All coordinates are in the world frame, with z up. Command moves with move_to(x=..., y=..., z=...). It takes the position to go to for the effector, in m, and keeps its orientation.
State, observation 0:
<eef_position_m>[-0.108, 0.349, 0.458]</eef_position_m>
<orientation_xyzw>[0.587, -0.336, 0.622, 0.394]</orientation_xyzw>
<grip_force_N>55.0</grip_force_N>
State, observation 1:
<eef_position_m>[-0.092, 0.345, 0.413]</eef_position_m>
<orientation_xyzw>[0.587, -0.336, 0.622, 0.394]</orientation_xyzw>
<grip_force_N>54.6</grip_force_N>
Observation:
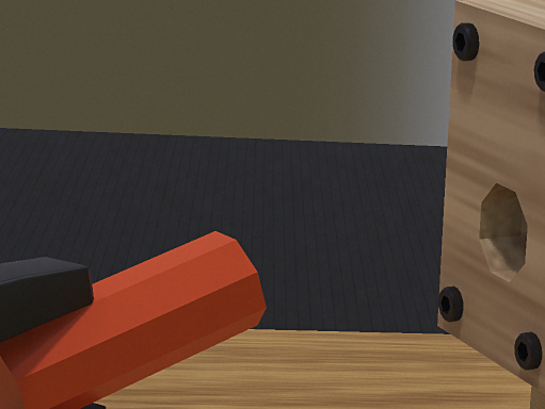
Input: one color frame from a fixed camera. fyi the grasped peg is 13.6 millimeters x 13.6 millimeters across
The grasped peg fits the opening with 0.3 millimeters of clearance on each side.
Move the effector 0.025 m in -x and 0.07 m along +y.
move_to(x=-0.117, y=0.415, z=0.413)
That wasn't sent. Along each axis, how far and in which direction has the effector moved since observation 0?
[0.016, -0.004, -0.045]
